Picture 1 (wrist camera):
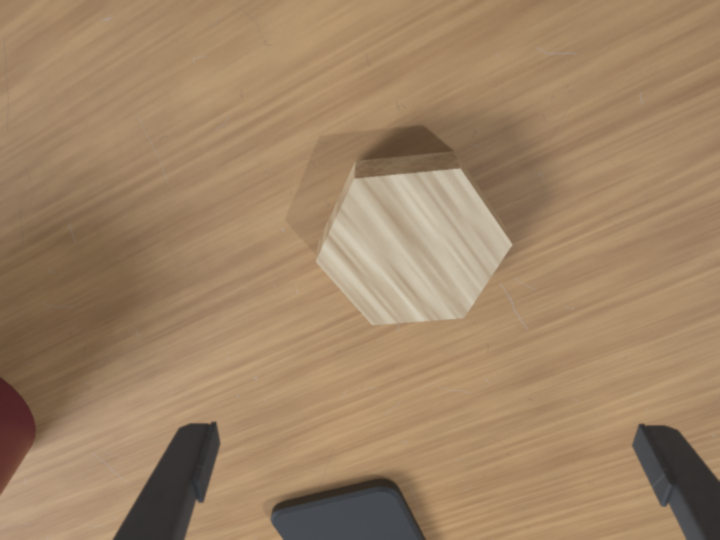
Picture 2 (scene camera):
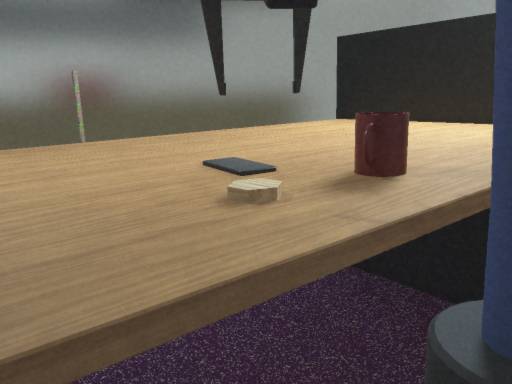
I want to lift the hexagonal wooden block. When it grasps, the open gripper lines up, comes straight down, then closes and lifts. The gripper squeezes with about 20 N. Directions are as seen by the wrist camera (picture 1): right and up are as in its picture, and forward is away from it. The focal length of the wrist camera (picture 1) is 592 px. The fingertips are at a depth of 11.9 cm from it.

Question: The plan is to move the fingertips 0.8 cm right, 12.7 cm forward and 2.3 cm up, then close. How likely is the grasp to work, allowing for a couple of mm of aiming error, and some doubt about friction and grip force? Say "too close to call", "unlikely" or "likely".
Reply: too close to call

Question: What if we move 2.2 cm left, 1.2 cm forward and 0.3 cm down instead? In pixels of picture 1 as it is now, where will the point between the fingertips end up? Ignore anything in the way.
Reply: (321, 432)

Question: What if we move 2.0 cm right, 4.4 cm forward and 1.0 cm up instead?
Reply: (479, 351)

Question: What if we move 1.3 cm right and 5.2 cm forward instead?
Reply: (448, 382)

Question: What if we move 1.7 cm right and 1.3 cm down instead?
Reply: (510, 495)
